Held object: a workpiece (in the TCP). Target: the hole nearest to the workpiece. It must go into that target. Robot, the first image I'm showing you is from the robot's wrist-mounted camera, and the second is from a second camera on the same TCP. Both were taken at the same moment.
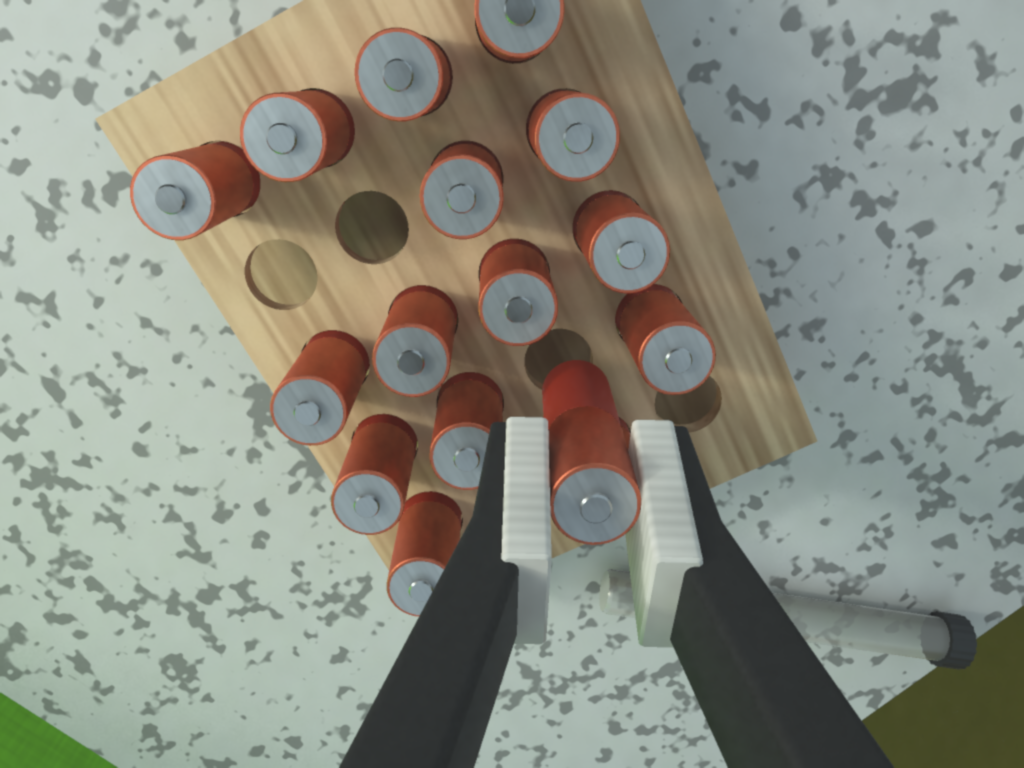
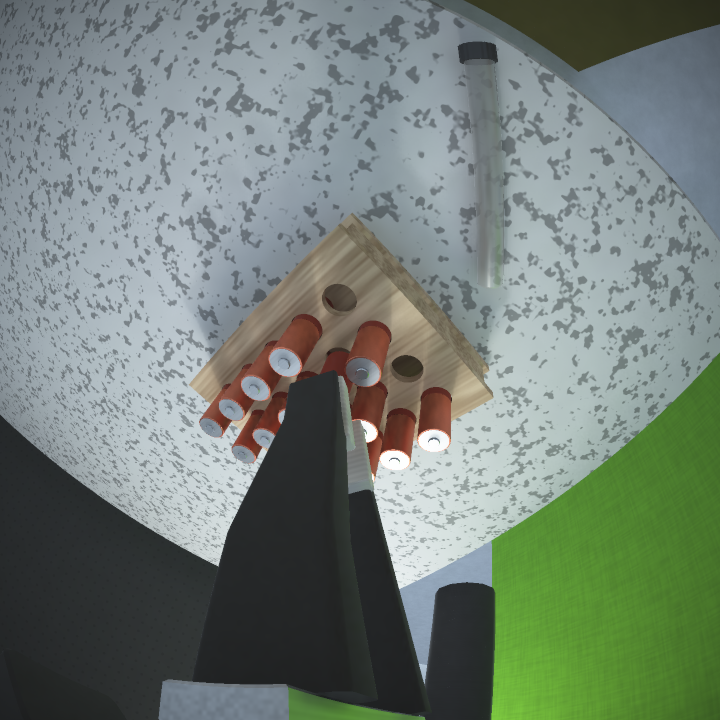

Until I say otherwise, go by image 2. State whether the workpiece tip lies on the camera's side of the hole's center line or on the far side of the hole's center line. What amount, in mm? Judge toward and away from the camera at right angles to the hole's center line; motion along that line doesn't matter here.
camera's side, 4.8 mm
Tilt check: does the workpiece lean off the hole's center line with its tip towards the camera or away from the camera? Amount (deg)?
towards, 1.8°
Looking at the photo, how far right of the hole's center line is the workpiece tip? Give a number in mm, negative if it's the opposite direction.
1.2
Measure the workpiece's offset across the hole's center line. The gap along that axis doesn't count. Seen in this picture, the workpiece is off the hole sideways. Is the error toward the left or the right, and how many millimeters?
Toward the right, 1.2 mm
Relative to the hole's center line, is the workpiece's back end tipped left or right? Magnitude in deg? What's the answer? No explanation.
right, 1.1°
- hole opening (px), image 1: (558, 361)
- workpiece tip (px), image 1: (575, 391)
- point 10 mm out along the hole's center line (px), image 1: (562, 377)
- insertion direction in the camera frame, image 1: [-0.02, -0.35, 0.94]
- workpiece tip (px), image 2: (341, 364)
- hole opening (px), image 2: (340, 361)
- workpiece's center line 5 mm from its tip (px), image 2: (339, 371)
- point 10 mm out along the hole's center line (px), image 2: (335, 373)
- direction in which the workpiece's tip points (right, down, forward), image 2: [0.19, -0.58, 0.79]
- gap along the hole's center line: 8.1 mm
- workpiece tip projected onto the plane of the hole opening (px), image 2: (346, 354)
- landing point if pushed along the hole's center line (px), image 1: (572, 378)
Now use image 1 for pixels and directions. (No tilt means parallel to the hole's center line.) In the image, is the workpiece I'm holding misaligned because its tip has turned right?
Yes
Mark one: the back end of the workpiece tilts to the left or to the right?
left
